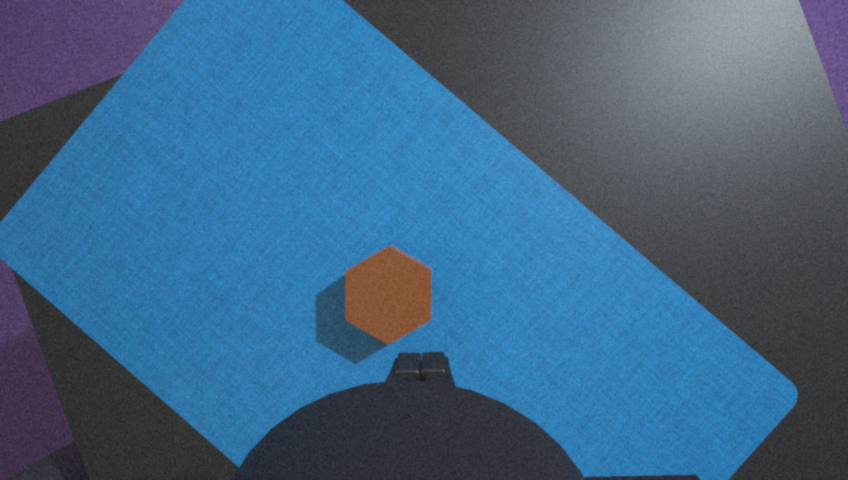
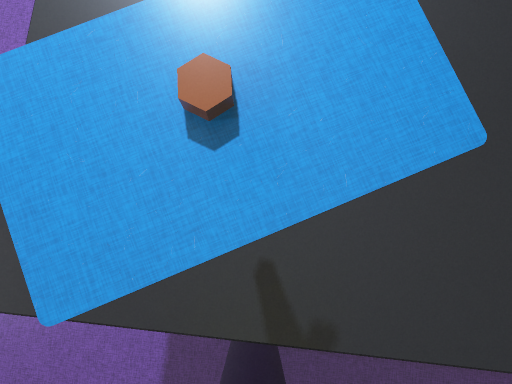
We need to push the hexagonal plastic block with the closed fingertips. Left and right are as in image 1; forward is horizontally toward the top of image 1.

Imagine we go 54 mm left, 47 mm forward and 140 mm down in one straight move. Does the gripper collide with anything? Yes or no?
No
